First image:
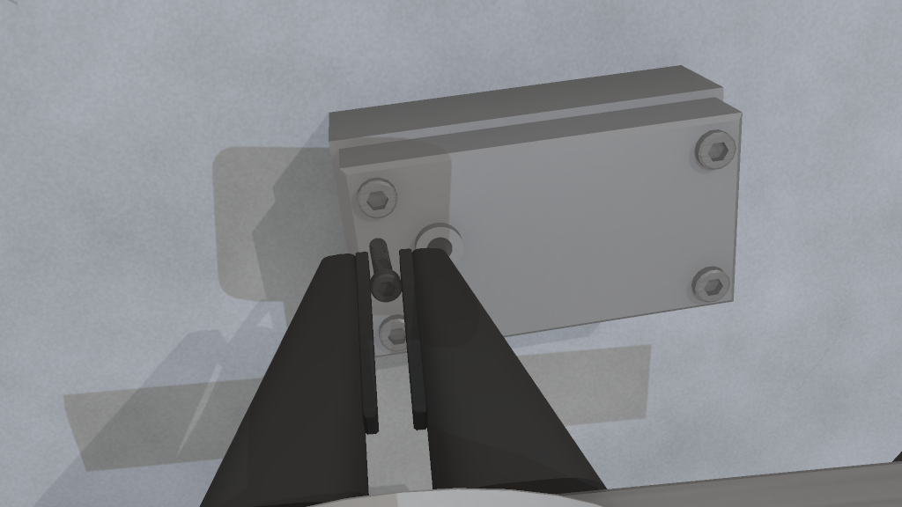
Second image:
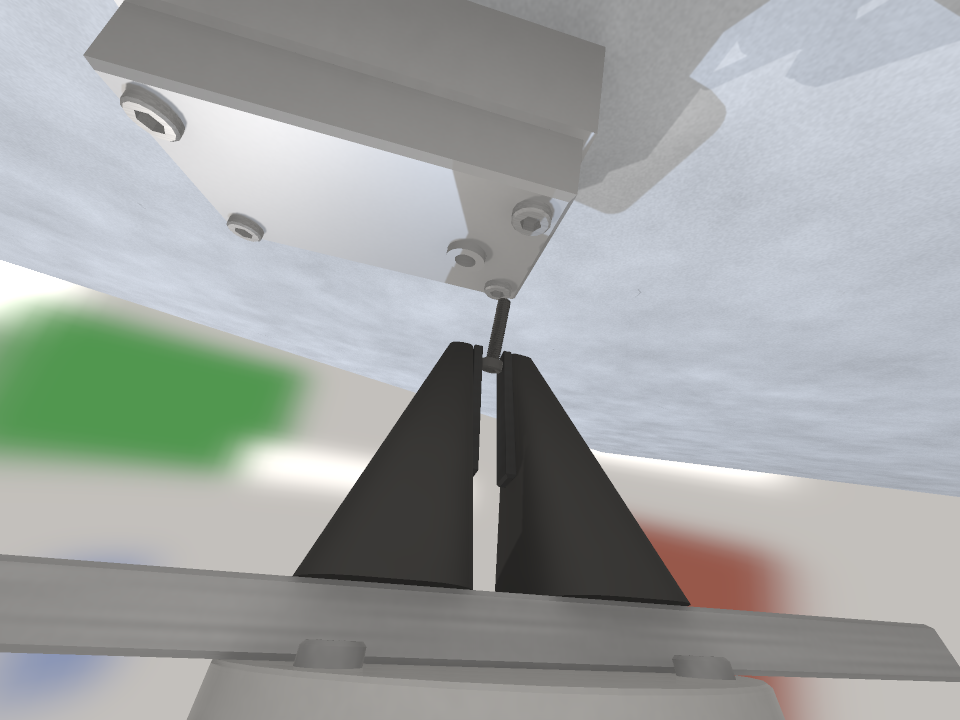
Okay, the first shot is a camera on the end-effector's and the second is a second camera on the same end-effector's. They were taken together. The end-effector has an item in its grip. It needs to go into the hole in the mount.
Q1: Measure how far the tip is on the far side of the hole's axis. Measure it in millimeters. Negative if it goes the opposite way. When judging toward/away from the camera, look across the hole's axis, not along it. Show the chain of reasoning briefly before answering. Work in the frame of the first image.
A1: The first image: tip at (377, 245), hole at (439, 249)
The second image: tip at (504, 301), hole at (465, 261)
Let g be the gap along the axis, d the offset away from the first image's camera, and s the offset to the right in the first image
s ≈ -10.1 mm
In the first image it looks -3.4 mm out along the axis: 0.41 g + 0.91 d + 0.08 s = -3.4
In the second image it looks 6.3 mm out along the axis: 0.85 g - 0.53 d + 0.04 s = 6.3
Solving: g = 4.8 mm, d = -5.0 mm
Final answer: -5.0
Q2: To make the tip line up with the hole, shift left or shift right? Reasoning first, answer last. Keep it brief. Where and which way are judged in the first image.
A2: Tip at (377, 245), hole at (439, 249)
Gap along the axis ≈ 4.7 mm
Pushed straight in, it lands at (376, 234)
Its miss has a component of 58.8 px left
Scale that way ≈ 5.8 px/mm
Offset = 58.8 / 5.8 = 10.1 mm
Final answer: right
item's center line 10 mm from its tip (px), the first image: (383, 270)
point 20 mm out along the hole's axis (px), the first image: (455, 301)
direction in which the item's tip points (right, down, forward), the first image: [-0.16, -0.41, 0.90]
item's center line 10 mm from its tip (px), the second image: (496, 342)
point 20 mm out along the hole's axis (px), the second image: (446, 349)
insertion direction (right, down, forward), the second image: [0.17, -0.94, 0.28]
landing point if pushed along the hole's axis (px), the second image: (507, 282)
